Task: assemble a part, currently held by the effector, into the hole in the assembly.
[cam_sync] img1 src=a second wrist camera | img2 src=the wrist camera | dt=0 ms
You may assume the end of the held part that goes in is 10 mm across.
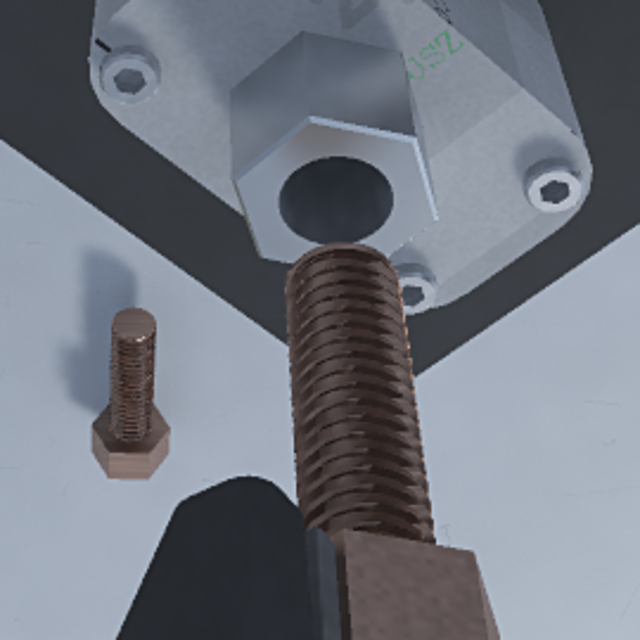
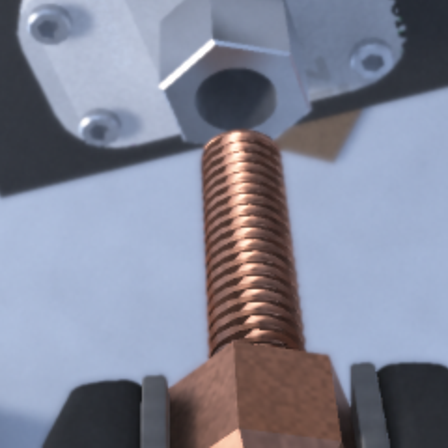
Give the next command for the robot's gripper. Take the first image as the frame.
It's lined up and straight, so guide it straight in.
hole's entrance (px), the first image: [336, 201]
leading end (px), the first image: [342, 282]
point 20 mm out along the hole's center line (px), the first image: [352, 365]
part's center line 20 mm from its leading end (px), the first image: [360, 469]
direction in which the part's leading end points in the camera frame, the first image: [0.01, -0.51, 0.86]
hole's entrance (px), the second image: [236, 100]
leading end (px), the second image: [241, 157]
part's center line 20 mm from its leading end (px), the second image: [252, 295]
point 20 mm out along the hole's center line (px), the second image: [246, 220]
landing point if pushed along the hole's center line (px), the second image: [236, 99]
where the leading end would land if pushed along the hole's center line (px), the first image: [334, 202]
